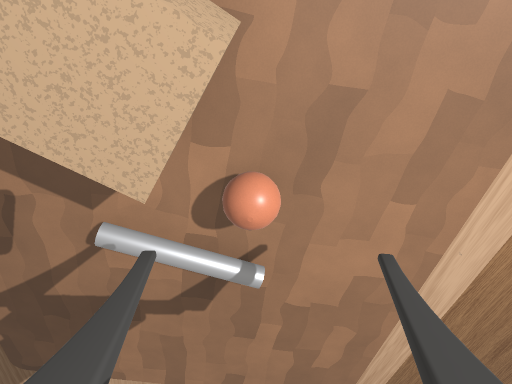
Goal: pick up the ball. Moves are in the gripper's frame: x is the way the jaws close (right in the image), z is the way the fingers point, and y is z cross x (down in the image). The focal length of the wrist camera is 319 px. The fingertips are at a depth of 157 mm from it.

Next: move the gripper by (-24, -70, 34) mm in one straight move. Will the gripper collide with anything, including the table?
Yes.

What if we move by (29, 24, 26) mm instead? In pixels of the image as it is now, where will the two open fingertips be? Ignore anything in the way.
(224, 250) and (407, 253)

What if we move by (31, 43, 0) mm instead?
(224, 307) and (419, 311)
